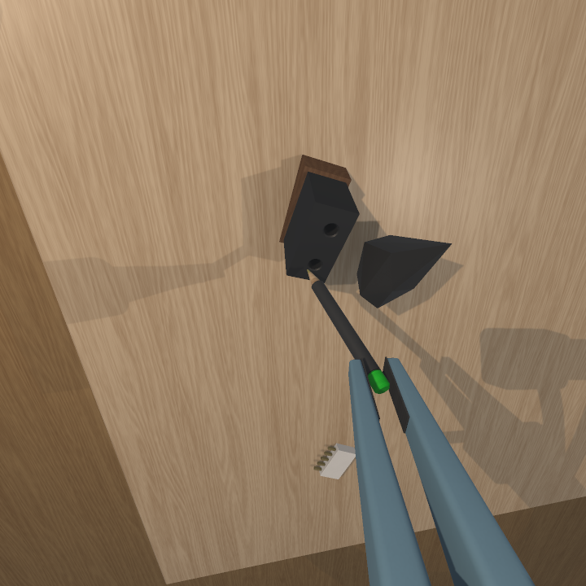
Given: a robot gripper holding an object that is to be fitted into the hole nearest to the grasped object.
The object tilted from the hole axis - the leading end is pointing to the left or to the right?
Left
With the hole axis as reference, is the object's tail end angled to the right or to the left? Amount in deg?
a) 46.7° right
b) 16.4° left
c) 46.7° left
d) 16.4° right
d
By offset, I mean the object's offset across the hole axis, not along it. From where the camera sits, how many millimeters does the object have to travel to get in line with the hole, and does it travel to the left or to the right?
5.4 mm, to the right
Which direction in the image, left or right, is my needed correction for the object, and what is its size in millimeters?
Right, 5.4 mm
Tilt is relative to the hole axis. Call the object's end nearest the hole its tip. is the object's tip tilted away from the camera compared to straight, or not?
no
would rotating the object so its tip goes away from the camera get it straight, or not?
yes
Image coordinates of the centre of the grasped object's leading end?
(307,269)
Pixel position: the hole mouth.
(315,264)
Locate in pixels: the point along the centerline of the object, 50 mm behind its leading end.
(343,326)
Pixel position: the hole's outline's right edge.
(321,263)
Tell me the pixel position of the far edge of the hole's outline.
(315,269)
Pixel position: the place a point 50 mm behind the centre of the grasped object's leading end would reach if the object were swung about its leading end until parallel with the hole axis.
(317,329)
